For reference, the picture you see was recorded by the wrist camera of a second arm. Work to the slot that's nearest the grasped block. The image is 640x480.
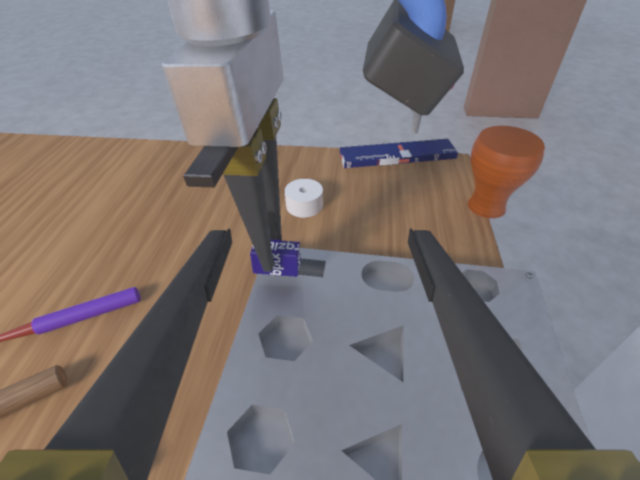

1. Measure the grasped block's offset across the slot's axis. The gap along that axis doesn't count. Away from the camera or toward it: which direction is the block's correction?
Away from the camera.

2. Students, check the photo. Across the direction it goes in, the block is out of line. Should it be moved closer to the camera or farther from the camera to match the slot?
Farther

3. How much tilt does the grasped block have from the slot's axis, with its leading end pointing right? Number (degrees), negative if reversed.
-2

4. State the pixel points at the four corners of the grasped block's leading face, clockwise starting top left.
[258, 259], [299, 263], [296, 276], [254, 273]

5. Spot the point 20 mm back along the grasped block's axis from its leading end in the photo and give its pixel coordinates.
[275, 247]

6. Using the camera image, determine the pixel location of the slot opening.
[302, 266]

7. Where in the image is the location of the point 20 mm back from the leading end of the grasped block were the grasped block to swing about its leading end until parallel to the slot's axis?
[274, 248]

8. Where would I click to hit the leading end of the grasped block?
[277, 268]

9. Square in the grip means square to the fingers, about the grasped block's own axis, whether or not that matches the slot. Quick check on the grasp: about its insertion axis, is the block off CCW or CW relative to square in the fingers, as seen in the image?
CCW

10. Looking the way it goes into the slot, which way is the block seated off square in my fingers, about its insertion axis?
Counterclockwise

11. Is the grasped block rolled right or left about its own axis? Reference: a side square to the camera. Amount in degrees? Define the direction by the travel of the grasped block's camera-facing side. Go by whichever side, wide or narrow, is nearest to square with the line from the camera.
left, 14°

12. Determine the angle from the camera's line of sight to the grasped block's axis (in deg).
45°

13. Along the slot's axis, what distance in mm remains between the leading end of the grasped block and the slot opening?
10 mm

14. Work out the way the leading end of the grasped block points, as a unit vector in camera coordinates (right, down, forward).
[-0.01, 0.75, 0.66]

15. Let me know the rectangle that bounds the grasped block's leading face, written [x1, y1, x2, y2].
[254, 259, 299, 276]

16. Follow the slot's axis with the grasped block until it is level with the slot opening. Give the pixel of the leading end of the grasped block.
[278, 276]

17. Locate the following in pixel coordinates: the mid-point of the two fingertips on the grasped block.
[273, 256]

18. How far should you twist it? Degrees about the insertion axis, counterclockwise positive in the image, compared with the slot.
-3

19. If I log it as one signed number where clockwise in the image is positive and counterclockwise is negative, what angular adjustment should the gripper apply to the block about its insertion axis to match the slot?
3°
